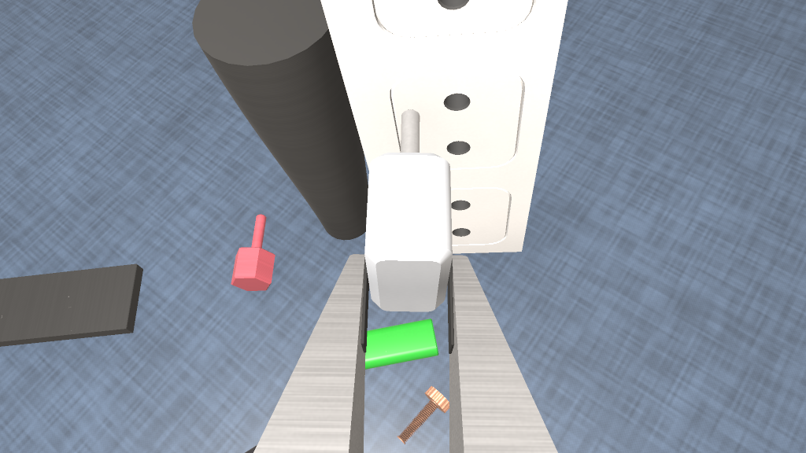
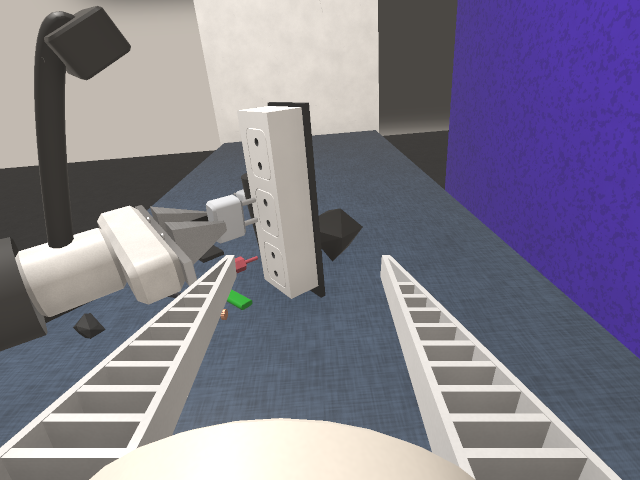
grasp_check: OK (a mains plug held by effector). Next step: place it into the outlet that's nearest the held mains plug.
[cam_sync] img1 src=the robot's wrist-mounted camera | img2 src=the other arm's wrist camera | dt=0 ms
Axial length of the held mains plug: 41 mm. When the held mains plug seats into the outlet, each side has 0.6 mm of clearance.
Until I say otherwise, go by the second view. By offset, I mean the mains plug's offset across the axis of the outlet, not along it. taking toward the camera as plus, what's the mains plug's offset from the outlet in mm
-10.9 mm

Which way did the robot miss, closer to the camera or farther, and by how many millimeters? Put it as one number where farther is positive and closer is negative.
+10.9 mm

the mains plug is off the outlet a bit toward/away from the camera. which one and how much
away, 10.9 mm

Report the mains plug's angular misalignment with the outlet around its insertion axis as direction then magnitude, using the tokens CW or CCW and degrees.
CW 6

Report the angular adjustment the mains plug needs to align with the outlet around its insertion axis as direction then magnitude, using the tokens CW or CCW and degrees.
CCW 6

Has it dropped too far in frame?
No

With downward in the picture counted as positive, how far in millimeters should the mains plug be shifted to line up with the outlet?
+5.5 mm
